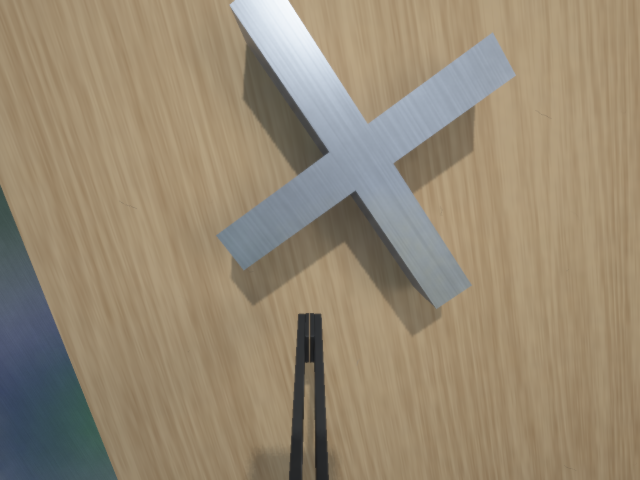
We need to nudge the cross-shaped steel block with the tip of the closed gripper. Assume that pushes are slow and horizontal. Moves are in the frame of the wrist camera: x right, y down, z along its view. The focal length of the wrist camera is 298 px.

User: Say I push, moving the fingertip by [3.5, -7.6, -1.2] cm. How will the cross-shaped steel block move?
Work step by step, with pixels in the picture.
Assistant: The push goes from [309, 325] to [393, 150].
In the picture, it goes mostly up.
The center of mass is at [356, 161]. Projected to the push's height, it's at [359, 158].
The push's line passes right of the center of mass.
Pushing up, right of the center of mass, turns it counterclockwise.
Answer: It slides, and turns counterclockwise by about 20° (seen from above).

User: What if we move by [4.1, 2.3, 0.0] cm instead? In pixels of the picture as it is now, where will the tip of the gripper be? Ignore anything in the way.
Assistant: [400, 377]
